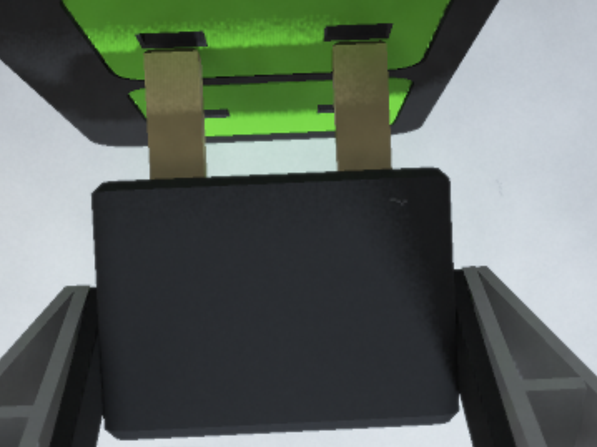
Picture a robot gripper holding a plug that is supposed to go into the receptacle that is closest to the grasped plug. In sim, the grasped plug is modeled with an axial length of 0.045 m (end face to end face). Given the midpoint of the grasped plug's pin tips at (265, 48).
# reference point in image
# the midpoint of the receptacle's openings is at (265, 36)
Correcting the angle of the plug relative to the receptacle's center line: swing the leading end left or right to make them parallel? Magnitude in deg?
0 degrees

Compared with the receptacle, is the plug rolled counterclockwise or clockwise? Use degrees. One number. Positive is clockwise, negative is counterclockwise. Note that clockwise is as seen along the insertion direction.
0

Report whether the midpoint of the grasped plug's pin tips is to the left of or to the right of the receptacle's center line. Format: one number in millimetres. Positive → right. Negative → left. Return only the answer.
0.0

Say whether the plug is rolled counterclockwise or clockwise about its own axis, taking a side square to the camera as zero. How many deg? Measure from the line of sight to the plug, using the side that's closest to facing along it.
1 degree counterclockwise

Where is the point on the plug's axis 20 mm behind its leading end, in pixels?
(273, 217)

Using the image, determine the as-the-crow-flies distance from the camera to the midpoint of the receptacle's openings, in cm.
11.2 cm

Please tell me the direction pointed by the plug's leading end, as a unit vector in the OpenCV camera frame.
[-0.05, -1.00, -0.04]

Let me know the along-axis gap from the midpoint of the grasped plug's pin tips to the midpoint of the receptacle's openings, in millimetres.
1.4

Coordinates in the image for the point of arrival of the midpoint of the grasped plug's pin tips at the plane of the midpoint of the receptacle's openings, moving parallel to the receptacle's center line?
(265, 36)

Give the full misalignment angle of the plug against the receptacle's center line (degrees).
3
